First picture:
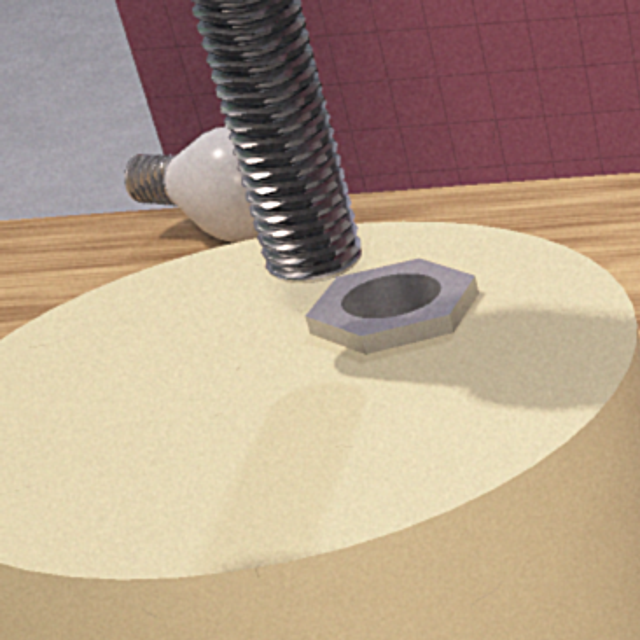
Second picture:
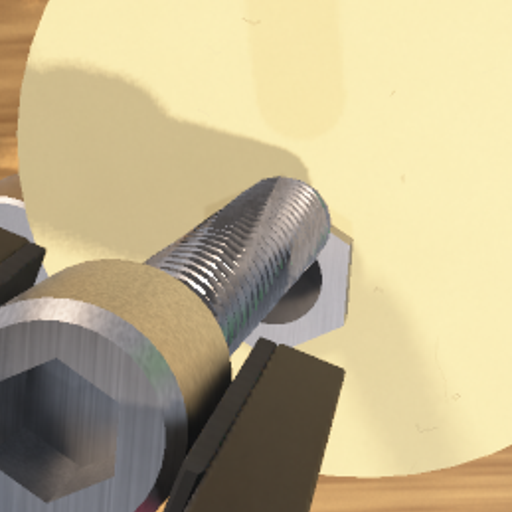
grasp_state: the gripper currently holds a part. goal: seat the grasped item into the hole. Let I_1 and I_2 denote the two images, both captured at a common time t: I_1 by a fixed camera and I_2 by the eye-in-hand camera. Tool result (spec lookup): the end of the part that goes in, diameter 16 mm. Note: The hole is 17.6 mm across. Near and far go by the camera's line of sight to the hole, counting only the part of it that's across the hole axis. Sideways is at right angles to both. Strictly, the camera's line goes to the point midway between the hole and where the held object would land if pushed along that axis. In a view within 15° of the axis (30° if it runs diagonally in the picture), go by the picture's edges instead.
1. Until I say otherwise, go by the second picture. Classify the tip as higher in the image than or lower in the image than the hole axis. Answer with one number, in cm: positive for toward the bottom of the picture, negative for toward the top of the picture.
-1.50

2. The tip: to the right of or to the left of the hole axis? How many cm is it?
0.60 cm right

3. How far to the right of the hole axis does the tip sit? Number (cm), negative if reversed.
0.60

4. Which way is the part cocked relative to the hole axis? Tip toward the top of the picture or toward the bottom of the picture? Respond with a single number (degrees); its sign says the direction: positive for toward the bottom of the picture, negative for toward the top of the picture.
4

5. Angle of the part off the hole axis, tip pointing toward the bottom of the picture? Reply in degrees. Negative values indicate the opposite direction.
4

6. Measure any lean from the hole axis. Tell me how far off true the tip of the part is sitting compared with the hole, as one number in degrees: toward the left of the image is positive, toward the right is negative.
-2°

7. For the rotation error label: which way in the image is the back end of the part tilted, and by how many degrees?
Left, 2°

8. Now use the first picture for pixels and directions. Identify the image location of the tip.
(315, 261)

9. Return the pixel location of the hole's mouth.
(391, 295)

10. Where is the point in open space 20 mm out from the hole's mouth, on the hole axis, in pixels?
(365, 191)

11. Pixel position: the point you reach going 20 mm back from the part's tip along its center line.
(286, 151)

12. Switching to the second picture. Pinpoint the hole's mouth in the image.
(272, 278)

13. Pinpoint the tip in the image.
(284, 222)

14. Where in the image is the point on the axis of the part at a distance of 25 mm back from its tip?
(238, 263)

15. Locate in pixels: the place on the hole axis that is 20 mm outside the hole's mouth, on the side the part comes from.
(243, 322)

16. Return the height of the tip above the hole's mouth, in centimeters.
1.44

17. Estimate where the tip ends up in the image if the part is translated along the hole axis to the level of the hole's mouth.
(302, 197)

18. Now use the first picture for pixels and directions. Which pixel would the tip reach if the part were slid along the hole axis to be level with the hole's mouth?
(336, 337)

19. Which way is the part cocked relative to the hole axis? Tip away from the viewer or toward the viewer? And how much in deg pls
5° away

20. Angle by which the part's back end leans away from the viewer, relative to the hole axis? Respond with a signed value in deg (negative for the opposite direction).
-5

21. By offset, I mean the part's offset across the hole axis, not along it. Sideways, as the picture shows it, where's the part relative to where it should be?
Too far left

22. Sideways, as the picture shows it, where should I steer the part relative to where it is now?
Further right
